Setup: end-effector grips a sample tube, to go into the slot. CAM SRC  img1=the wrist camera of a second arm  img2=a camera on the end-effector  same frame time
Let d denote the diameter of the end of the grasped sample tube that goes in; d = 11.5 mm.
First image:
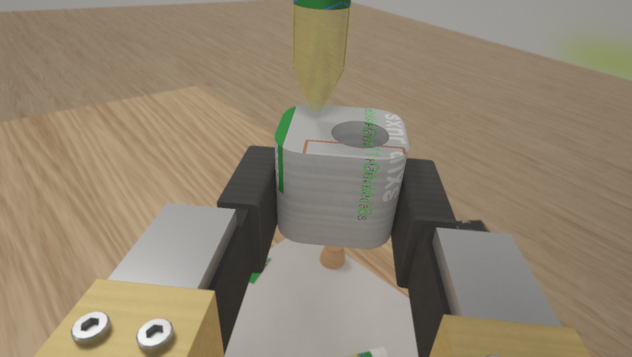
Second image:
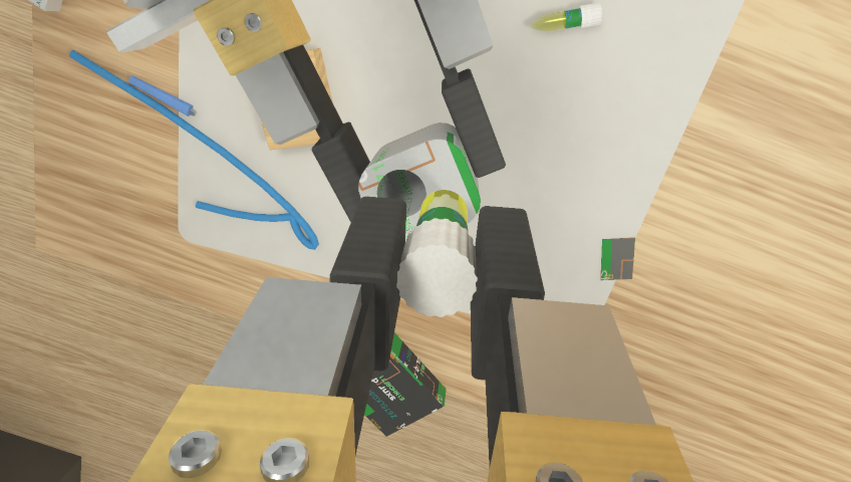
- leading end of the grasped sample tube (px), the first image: [316, 109]
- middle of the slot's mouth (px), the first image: [360, 133]
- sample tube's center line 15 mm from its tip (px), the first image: [319, 45]
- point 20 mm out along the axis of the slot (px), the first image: [370, 44]
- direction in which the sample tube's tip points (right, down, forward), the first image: [-0.05, 0.81, 0.58]
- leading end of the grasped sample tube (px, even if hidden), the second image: [445, 199]
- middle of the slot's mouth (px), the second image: [401, 193]
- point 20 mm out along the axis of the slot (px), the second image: [392, 219]
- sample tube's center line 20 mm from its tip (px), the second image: [442, 226]
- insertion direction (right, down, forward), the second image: [0.05, -0.39, 0.92]
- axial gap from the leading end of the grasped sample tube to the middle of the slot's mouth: 3 mm
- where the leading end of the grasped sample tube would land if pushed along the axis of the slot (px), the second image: [445, 196]
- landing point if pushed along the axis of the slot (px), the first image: [316, 120]
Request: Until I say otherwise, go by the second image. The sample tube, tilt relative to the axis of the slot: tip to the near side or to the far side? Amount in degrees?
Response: near side, 0.3°
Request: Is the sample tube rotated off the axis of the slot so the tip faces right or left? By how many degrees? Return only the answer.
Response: right, 0.6°
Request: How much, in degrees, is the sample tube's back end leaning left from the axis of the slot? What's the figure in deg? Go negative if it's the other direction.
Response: 0.6
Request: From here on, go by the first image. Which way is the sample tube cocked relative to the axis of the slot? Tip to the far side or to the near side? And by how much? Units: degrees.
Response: far side, 0.1°
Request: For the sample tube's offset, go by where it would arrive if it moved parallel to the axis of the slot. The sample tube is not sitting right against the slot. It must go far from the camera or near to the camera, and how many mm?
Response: Near to the camera, by 5 mm.
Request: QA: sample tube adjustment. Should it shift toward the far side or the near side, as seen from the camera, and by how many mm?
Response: Near side, 5 mm
